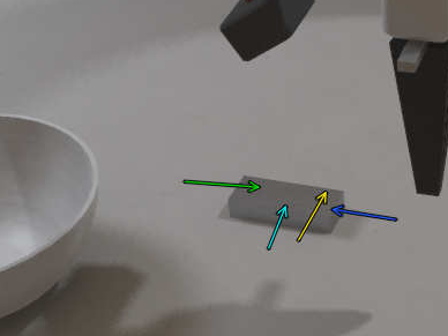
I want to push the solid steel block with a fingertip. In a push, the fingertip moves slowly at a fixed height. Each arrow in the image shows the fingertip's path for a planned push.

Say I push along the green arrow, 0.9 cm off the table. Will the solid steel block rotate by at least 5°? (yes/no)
yes

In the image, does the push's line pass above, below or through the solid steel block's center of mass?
Above it

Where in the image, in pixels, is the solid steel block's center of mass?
[286, 204]

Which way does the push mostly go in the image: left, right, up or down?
right

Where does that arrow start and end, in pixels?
From [184, 181] to [258, 187]
